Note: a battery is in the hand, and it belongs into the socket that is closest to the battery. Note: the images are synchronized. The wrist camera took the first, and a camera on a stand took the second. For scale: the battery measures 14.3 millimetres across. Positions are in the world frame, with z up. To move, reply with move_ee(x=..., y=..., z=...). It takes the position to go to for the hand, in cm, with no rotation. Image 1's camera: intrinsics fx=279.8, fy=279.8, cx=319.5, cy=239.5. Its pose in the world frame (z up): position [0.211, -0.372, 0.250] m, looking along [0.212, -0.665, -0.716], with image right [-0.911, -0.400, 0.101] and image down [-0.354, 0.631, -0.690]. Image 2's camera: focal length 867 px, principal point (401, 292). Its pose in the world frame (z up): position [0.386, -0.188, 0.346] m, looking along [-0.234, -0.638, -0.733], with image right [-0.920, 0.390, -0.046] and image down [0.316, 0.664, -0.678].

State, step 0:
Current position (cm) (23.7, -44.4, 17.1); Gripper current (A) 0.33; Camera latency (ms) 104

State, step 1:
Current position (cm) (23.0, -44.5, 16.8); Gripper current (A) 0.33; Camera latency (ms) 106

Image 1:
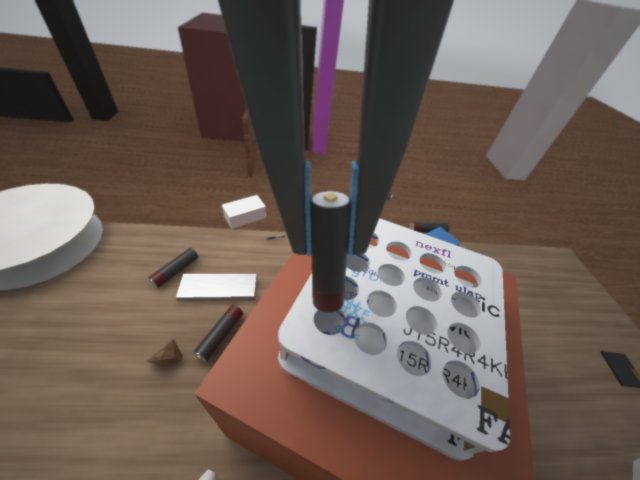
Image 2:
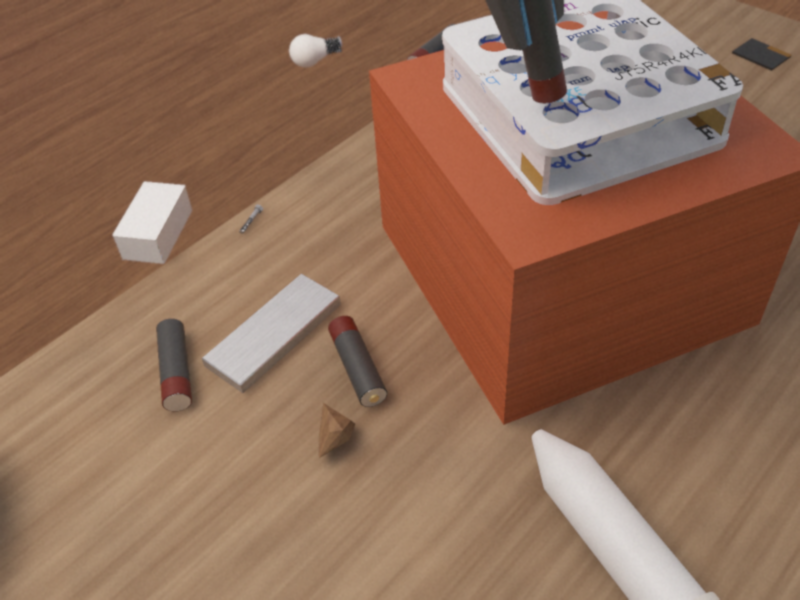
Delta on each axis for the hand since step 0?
(-0.7, -0.1, -0.3)

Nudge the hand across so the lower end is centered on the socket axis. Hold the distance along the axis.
move_ee(x=22.7, y=-44.1, z=16.8)

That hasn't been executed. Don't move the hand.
move_ee(x=23.0, y=-44.5, z=16.8)
